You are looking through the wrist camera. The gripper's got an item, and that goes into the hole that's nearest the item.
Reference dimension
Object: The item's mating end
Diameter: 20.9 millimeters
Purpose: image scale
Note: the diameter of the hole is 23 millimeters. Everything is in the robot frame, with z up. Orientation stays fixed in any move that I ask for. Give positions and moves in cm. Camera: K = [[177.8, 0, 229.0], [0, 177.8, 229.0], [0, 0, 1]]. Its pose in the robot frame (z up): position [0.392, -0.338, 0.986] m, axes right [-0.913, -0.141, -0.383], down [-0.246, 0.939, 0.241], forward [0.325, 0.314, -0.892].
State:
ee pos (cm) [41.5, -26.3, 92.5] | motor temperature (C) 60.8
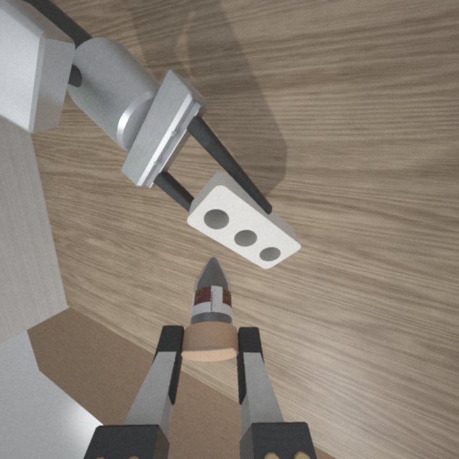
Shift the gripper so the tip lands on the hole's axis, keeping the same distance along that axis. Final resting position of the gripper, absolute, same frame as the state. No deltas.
[41.5, -25.8, 92.3]
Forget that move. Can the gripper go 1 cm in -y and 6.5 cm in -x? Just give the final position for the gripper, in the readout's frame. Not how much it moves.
[35.0, -27.3, 92.5]
